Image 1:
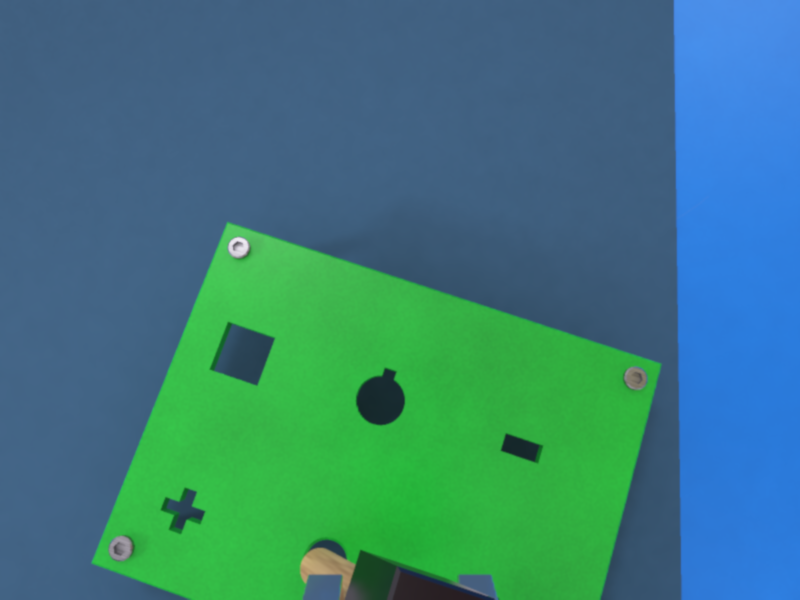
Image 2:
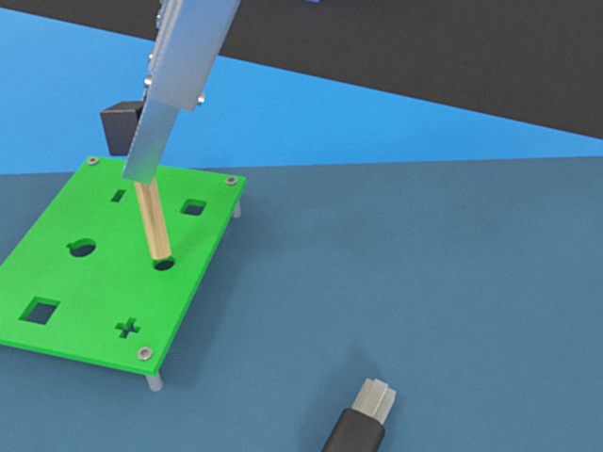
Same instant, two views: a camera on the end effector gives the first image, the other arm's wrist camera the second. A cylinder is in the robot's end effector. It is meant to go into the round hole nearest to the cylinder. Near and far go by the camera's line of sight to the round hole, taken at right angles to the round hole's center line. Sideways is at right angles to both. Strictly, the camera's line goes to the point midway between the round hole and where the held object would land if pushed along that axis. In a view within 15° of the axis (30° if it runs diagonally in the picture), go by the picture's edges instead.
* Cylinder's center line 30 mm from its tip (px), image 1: (358, 594)
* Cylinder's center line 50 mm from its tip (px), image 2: (135, 138)
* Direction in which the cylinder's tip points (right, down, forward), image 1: [-0.35, 0.22, 0.91]
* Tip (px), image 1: (318, 567)
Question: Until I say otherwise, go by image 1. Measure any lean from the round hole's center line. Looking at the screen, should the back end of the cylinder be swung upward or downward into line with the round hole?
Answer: downward
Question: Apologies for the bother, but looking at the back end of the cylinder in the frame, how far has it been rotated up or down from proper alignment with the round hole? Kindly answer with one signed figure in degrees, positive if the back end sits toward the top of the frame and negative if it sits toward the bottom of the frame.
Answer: +3°
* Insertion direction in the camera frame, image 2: [0.02, 0.71, 0.70]
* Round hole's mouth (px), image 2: (163, 261)
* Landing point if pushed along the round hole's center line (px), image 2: (163, 263)
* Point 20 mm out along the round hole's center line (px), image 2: (154, 228)
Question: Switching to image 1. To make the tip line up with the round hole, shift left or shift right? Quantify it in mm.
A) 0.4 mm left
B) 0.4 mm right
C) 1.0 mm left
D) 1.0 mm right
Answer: D
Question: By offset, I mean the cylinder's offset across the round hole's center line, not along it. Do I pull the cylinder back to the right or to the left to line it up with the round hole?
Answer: right
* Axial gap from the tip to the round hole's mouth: 5.5 mm
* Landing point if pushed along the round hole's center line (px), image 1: (321, 562)
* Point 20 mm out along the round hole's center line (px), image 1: (314, 583)
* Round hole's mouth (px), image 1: (326, 561)
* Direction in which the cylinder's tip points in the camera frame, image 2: [0.10, 0.90, 0.41]
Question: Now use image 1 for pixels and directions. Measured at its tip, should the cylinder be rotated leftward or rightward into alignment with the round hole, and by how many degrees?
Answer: Rightward, 20°
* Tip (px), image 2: (161, 254)
